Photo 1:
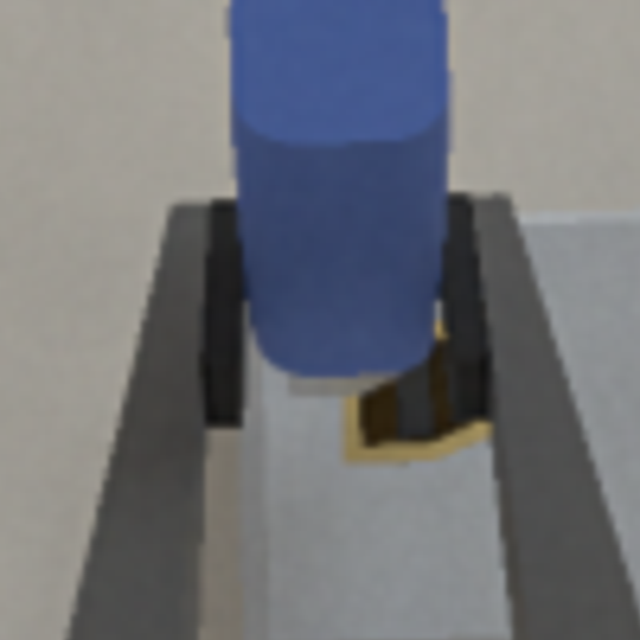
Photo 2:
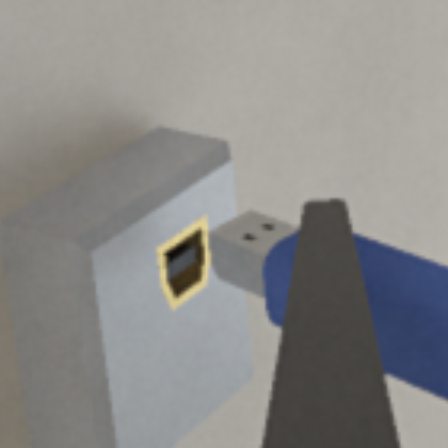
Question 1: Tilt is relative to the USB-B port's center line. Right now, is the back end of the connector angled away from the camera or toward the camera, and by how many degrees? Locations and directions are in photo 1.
Toward the camera, 9 degrees
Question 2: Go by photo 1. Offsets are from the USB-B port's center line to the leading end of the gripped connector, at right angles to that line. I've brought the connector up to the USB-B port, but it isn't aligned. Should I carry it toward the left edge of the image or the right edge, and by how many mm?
The right edge, 4.8 mm
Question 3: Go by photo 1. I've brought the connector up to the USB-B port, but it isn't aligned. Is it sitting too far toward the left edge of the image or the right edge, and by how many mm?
The left edge, 4.8 mm
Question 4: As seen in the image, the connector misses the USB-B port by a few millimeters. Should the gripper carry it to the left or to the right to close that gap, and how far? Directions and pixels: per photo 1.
To the right, 4.8 mm
